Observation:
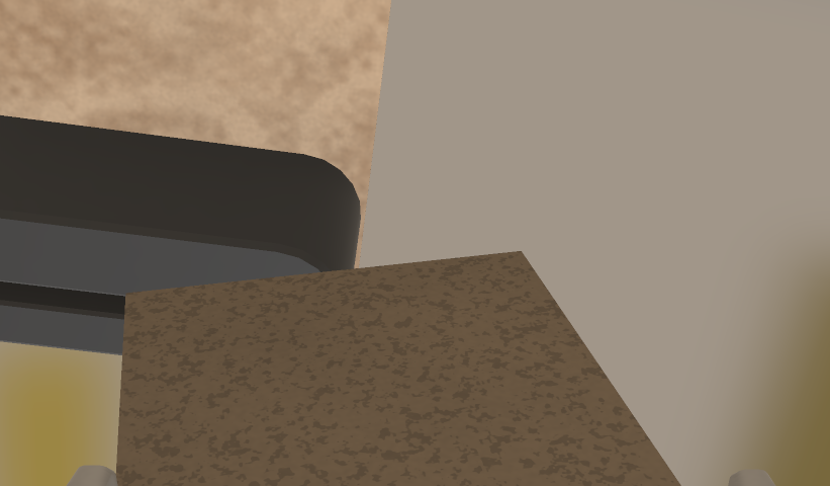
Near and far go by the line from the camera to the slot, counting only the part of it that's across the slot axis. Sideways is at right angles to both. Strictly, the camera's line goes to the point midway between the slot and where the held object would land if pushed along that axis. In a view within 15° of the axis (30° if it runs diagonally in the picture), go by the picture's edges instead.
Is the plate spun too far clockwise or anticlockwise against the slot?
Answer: anticlockwise

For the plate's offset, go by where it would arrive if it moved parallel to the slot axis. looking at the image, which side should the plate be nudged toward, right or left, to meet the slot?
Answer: left

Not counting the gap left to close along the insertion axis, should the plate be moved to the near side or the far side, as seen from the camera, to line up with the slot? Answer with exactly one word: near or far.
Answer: far

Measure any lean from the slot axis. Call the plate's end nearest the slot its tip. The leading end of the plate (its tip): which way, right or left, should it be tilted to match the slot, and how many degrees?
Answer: Right, 12°

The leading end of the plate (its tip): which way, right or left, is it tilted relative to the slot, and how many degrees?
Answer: Left, 12°
